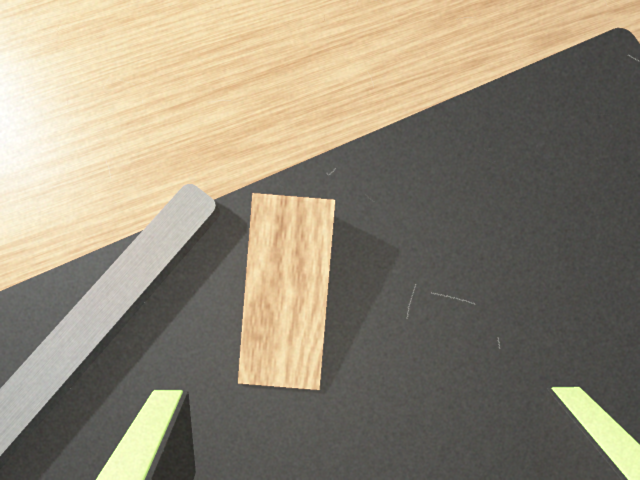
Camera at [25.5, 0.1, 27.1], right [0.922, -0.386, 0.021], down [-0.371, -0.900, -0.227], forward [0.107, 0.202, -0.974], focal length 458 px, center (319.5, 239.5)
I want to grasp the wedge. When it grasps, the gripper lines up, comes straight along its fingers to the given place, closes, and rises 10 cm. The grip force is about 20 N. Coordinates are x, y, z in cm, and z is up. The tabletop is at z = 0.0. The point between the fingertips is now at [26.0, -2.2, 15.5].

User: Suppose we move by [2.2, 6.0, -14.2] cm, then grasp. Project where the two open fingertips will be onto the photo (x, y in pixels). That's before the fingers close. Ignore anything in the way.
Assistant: [257, 267] and [401, 266]

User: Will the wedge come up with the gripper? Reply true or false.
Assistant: false

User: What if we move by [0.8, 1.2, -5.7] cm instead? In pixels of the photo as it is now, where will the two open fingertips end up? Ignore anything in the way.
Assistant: [243, 362] and [467, 360]

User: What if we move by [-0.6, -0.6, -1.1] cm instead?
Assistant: [189, 455] and [508, 451]

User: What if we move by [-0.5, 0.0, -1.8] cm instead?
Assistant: [190, 428] and [490, 425]

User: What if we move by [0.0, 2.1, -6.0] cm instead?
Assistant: [214, 348] and [434, 346]

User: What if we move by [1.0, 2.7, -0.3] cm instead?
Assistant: [197, 309] and [516, 308]
